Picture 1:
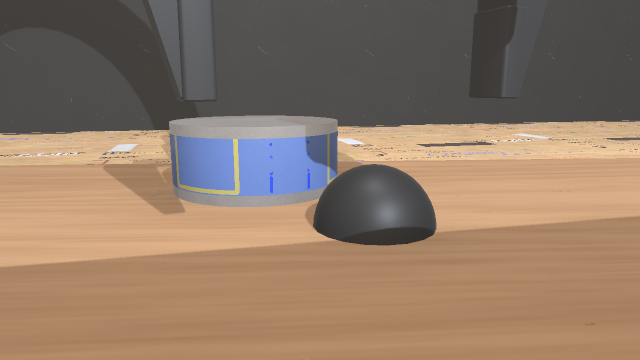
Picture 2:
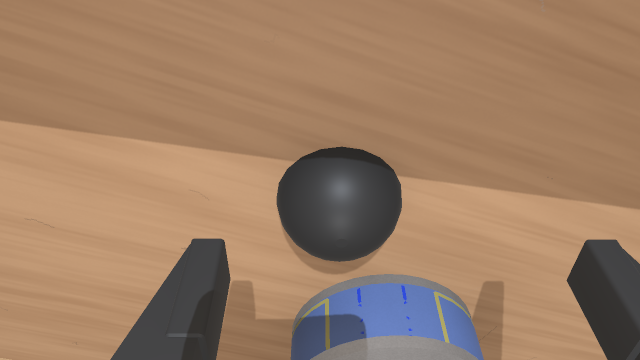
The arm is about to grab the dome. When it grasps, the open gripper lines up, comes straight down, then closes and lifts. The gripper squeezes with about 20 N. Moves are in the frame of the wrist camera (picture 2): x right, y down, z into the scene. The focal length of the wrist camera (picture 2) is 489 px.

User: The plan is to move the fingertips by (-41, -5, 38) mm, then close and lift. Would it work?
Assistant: No.
